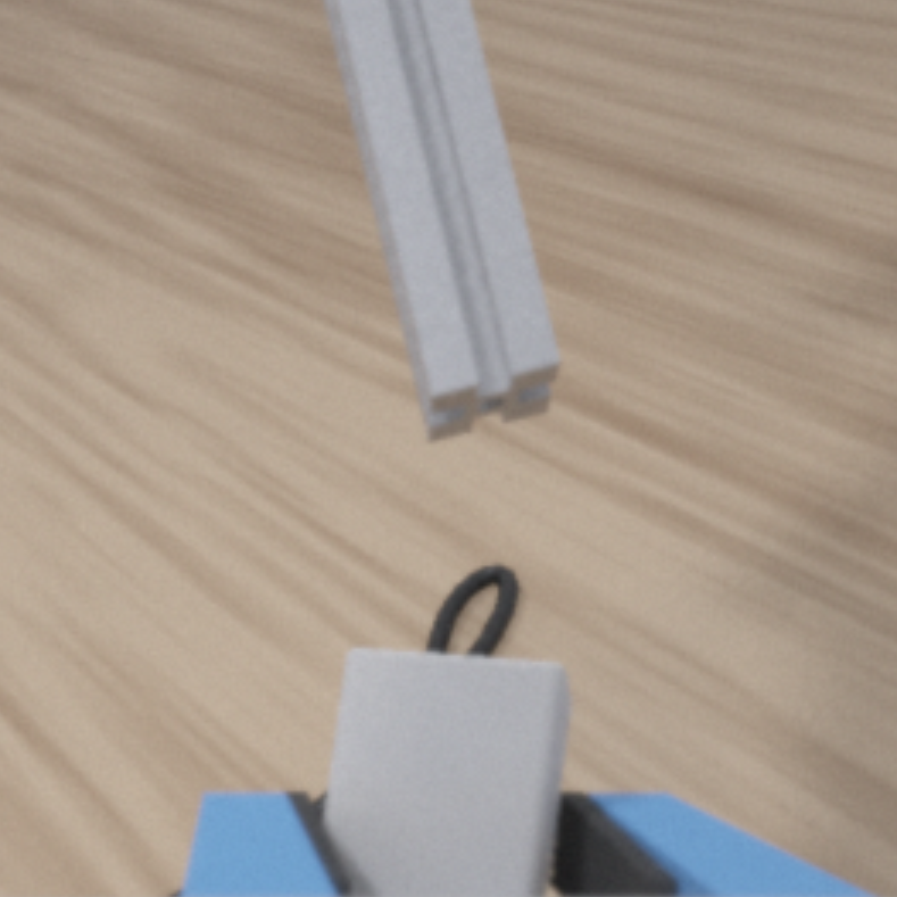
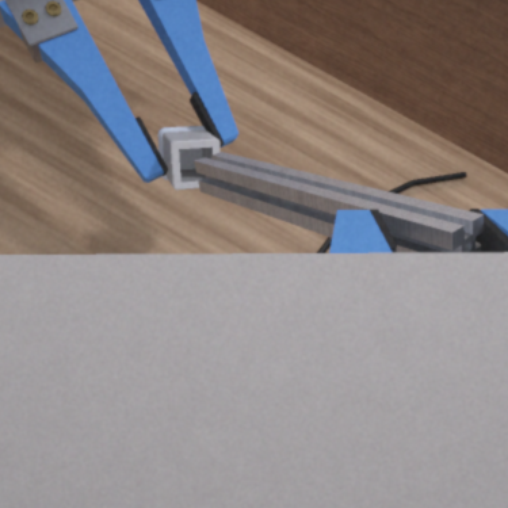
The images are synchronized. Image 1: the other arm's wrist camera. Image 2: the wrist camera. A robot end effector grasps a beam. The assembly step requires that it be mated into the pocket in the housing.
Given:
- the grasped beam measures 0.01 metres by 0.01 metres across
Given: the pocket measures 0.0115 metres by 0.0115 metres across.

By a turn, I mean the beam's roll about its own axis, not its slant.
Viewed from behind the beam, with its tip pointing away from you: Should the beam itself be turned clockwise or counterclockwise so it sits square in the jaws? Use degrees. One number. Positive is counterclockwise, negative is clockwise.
-9

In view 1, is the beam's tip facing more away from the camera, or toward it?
toward
